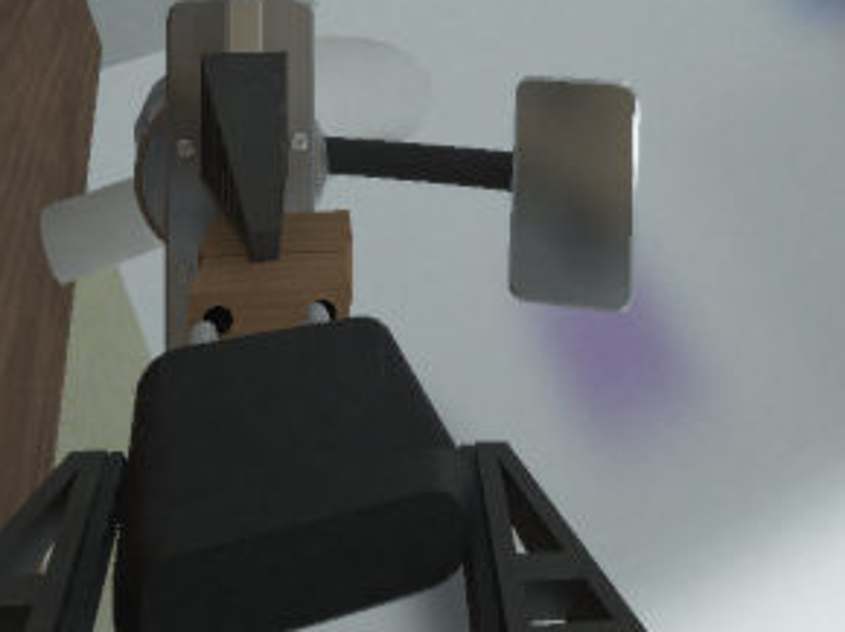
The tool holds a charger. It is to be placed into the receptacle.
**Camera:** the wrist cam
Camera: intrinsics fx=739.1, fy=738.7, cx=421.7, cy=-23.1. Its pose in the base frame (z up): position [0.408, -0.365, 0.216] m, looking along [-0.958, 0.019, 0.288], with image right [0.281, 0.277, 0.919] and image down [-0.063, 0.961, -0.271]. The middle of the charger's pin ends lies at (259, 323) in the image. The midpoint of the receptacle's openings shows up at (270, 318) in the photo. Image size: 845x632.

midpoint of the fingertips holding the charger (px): (296, 460)
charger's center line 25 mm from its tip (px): (276, 401)
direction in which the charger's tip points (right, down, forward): [-0.30, 0.00, 0.95]
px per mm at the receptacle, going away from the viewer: 5.5
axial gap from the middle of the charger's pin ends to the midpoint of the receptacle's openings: 9 mm
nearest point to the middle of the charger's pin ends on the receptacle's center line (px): (266, 339)
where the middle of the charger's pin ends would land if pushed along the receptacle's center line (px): (263, 303)
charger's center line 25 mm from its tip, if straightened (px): (245, 402)

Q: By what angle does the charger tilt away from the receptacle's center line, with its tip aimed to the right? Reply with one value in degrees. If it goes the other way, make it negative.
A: -10

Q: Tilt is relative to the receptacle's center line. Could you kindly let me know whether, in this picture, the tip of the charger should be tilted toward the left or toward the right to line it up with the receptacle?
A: The tip should be tilted toward the right.

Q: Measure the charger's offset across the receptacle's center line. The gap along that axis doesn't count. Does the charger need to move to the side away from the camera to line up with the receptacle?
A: Yes

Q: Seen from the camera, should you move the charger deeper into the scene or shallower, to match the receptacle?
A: Deeper

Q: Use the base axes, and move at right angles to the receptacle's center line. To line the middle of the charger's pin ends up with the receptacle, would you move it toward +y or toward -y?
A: +y

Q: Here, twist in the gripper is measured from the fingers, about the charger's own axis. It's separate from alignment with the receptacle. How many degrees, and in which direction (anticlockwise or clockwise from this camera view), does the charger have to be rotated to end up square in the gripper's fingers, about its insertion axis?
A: 5°, clockwise

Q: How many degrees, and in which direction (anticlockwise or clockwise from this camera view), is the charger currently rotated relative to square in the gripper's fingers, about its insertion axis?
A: 5°, anticlockwise

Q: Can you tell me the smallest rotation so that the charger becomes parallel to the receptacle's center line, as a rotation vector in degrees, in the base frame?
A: [-1, 9, -4]

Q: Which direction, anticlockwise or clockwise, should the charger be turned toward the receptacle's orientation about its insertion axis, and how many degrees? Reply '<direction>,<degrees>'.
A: clockwise,2

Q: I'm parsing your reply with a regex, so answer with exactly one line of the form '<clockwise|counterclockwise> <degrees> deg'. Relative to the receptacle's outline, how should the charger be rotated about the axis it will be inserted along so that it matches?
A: clockwise 2 deg

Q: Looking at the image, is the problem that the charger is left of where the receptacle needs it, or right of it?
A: It's left of it.

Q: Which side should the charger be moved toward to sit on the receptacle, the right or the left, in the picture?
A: right

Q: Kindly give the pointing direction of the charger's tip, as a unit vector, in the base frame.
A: [-1.00, -0.06, 0.00]
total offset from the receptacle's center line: 3 mm
